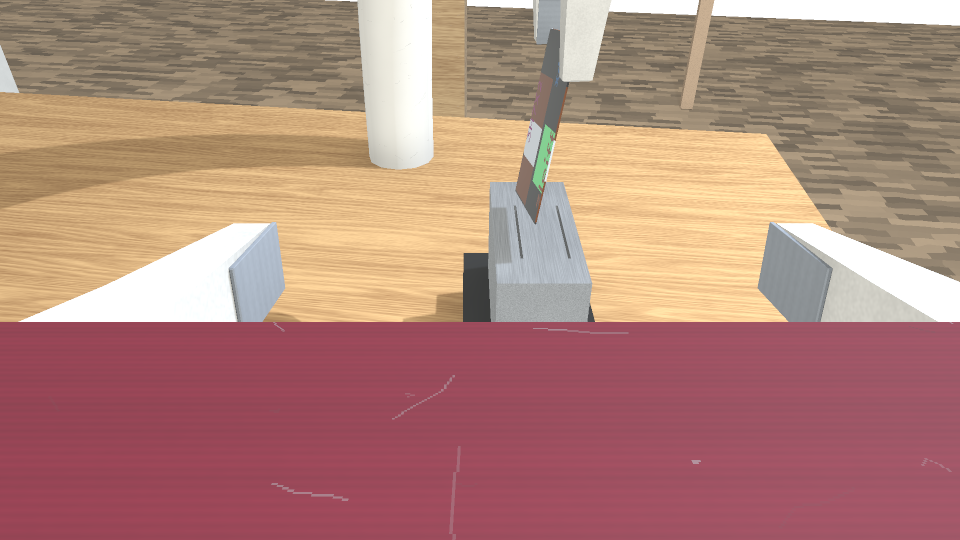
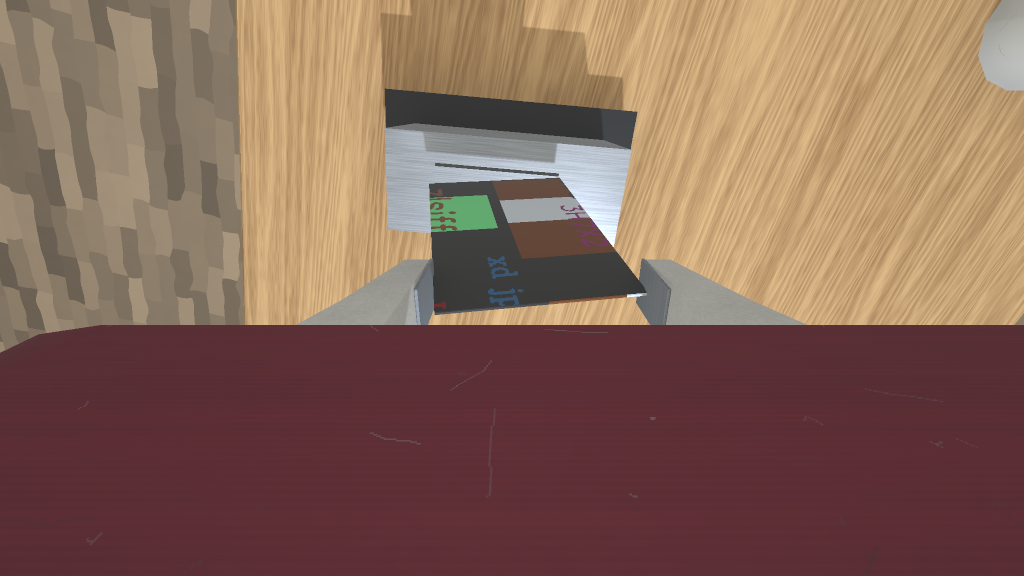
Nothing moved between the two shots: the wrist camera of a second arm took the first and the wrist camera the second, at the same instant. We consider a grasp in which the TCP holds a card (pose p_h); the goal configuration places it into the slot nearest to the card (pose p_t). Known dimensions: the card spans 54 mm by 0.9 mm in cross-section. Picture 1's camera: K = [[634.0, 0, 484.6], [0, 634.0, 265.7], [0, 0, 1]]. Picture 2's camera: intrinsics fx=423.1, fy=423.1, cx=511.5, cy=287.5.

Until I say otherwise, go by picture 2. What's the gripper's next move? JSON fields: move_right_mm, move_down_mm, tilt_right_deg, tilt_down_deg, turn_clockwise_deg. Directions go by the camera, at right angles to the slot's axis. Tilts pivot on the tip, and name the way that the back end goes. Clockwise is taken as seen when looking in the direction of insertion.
{"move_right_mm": 0.2, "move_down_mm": -2.8, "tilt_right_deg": -10, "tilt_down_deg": -11, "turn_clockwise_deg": 5}
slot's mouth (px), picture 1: (518, 230)
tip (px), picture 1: (524, 206)
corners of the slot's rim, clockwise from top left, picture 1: (513, 206), (516, 206), (523, 257), (520, 257)
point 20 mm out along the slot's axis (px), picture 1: (519, 196)
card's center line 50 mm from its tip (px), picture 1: (546, 109)
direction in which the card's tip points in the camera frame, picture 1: [-0.19, 0.91, 0.37]
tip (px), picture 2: (495, 181)
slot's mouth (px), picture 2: (497, 169)
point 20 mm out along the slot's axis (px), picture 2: (495, 176)
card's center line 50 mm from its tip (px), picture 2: (518, 236)
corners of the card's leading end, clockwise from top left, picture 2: (432, 183), (556, 177), (556, 179), (432, 185)
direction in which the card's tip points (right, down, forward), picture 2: [-0.17, -0.56, 0.81]
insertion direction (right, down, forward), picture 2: [0.00, -0.39, 0.92]
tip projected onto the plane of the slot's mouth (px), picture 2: (496, 176)
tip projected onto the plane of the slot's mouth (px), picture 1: (523, 230)
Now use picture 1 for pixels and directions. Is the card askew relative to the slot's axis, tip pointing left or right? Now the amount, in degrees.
left, 9.1°
